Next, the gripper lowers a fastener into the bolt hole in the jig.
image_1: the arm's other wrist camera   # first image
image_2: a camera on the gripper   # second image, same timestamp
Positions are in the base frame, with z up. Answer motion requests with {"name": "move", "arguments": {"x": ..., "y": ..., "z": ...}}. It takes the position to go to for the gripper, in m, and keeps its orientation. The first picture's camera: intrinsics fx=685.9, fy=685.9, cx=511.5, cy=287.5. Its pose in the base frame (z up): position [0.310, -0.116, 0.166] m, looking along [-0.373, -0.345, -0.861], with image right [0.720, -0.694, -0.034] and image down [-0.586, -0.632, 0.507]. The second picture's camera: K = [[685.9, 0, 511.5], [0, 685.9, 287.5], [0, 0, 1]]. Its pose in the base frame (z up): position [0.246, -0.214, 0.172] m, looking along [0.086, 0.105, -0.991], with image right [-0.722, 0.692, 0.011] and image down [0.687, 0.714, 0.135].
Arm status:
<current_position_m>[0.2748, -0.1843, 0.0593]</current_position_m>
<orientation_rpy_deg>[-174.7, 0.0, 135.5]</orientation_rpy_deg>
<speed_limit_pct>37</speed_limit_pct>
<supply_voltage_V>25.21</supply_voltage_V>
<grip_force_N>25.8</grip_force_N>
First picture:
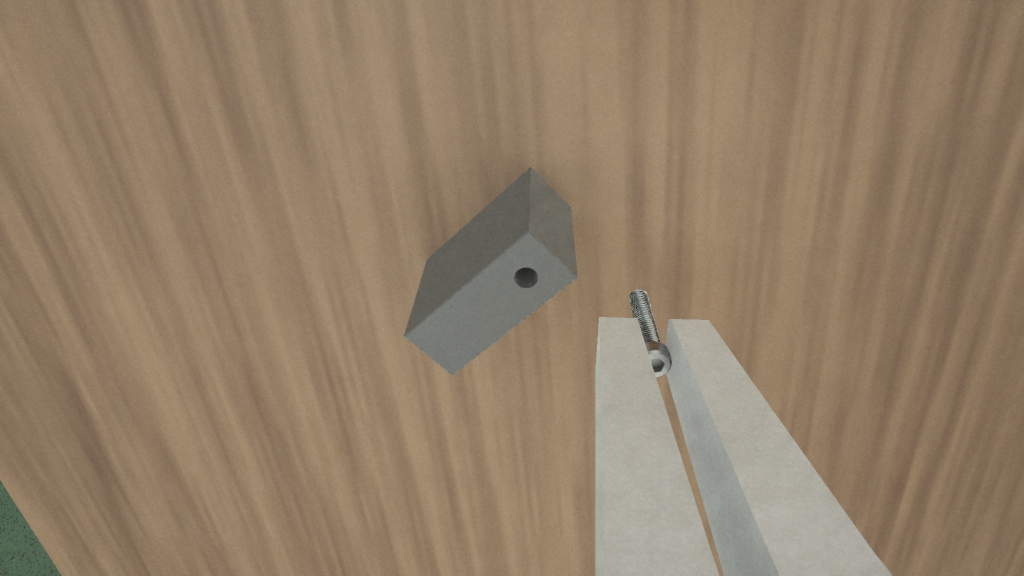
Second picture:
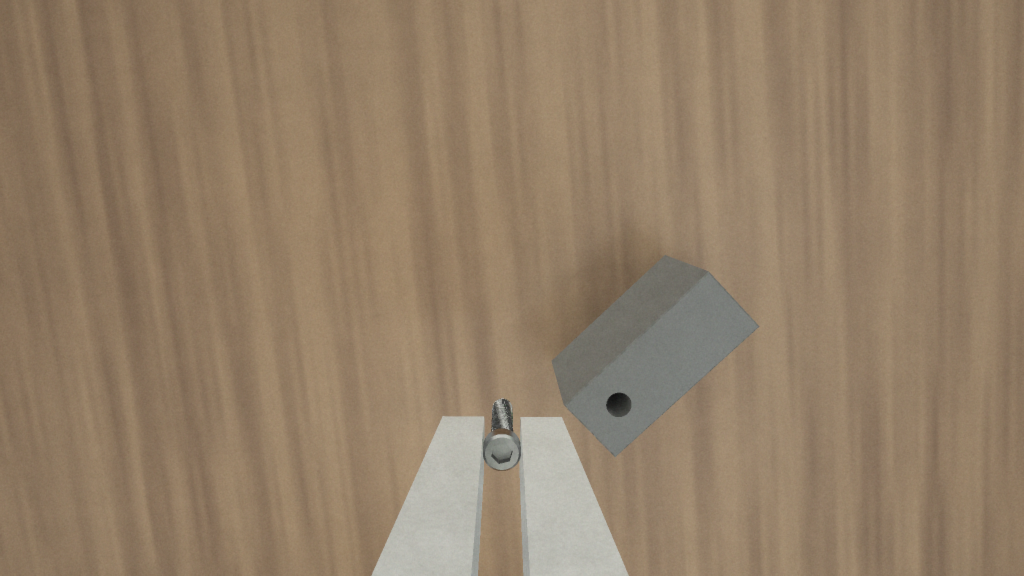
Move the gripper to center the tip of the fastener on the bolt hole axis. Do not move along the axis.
{"name": "move", "arguments": {"x": 0.2586, "y": -0.1672, "z": 0.0593}}

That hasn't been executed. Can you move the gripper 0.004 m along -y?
{"name": "move", "arguments": {"x": 0.2748, "y": -0.1883, "z": 0.0593}}
